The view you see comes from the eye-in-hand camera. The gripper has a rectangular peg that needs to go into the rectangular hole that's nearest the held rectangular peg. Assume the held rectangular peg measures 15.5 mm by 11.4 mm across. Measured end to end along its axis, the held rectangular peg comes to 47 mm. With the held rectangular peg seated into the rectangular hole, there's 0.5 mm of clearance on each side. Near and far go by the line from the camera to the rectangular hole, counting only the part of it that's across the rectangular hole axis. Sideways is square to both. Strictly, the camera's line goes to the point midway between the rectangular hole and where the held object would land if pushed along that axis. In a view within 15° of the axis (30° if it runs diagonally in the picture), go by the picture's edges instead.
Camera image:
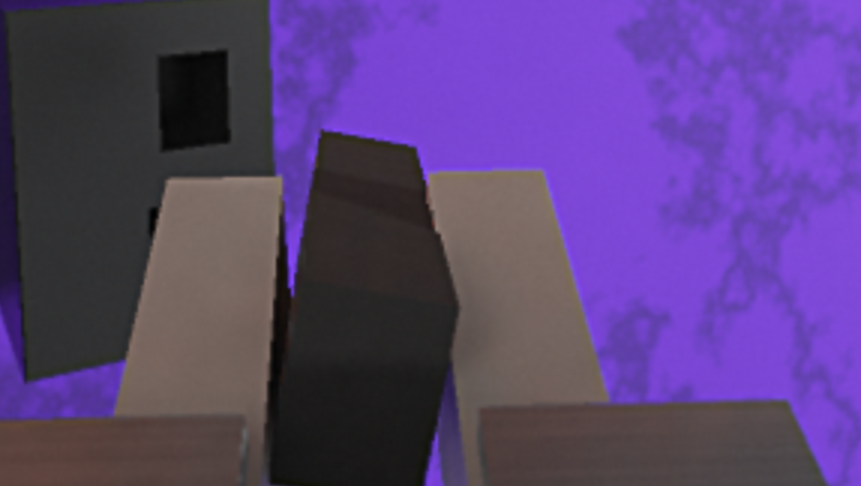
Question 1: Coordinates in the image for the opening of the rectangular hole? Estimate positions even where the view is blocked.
(194, 100)
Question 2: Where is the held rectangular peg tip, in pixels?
(356, 201)
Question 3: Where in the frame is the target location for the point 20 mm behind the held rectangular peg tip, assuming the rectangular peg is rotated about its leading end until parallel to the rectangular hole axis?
(444, 254)
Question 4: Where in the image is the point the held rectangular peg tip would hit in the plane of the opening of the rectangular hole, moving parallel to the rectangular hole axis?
(201, 106)
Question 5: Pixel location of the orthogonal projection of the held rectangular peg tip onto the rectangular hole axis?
(347, 192)
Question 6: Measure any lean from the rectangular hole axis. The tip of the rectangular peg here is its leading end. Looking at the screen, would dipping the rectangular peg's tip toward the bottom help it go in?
Yes
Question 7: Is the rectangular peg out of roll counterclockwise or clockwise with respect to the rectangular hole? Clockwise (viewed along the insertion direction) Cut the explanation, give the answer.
Clockwise
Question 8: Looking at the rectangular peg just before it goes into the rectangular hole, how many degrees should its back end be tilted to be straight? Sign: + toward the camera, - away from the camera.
-22°
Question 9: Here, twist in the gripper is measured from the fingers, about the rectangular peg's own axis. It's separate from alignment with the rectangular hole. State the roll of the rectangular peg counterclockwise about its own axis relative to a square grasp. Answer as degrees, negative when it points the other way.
-12
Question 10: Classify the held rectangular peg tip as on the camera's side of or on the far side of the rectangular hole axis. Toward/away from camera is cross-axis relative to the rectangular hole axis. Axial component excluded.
Far side
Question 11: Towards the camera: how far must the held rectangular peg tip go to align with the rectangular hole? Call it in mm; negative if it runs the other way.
2
